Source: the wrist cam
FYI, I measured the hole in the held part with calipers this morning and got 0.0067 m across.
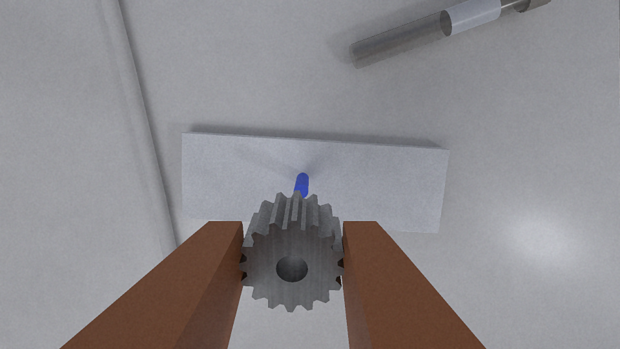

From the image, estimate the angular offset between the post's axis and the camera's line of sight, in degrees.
13 degrees
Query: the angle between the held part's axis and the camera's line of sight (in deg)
31 degrees
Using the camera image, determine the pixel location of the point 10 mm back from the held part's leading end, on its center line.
x=293, y=255
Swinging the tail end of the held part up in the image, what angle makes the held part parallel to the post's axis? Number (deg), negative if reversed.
+11
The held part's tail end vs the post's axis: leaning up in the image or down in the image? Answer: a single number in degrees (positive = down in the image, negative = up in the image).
+11
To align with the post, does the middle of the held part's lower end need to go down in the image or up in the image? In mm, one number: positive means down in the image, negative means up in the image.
-0.2
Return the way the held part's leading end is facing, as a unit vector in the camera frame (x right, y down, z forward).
[0.00, -0.35, 0.94]
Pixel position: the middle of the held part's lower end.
x=295, y=232
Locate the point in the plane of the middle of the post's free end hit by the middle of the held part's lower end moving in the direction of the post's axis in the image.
x=300, y=192
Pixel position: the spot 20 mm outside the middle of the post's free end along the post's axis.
x=299, y=205
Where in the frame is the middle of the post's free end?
x=300, y=191
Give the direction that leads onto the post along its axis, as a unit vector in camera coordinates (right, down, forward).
[0.00, -0.18, 0.98]
